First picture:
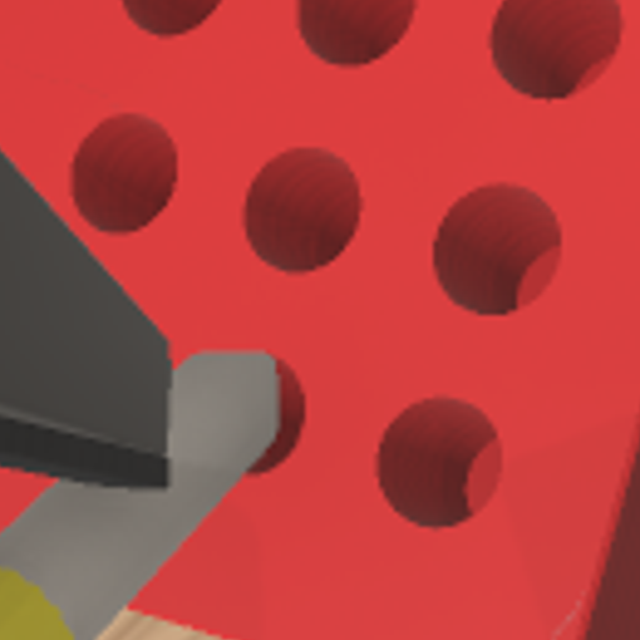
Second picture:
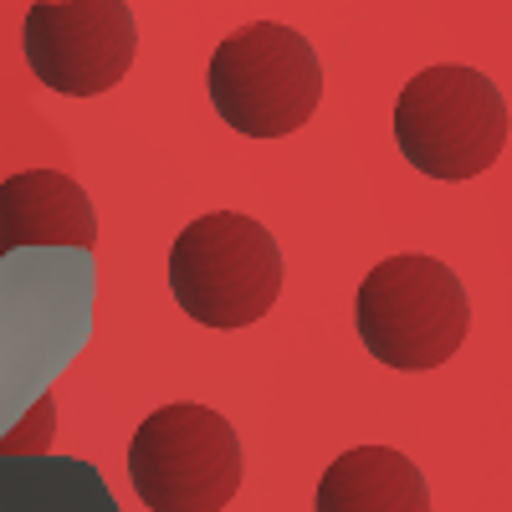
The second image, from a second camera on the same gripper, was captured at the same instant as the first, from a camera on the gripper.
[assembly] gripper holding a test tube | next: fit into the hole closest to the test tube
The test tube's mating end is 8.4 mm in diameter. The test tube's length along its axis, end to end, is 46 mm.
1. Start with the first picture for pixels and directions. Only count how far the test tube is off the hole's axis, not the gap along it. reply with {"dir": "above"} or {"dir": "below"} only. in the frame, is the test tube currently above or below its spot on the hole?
{"dir": "above"}
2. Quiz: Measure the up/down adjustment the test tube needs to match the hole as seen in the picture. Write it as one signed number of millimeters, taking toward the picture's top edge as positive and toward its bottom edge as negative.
-3.6 mm
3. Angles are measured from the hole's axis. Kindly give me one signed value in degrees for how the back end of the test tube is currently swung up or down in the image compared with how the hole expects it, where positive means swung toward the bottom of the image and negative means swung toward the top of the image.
+29°
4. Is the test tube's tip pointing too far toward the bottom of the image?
No
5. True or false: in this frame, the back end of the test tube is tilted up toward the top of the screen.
False
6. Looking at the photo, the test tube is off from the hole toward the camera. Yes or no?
Yes
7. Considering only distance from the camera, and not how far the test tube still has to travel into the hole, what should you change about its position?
Move it farther from the camera
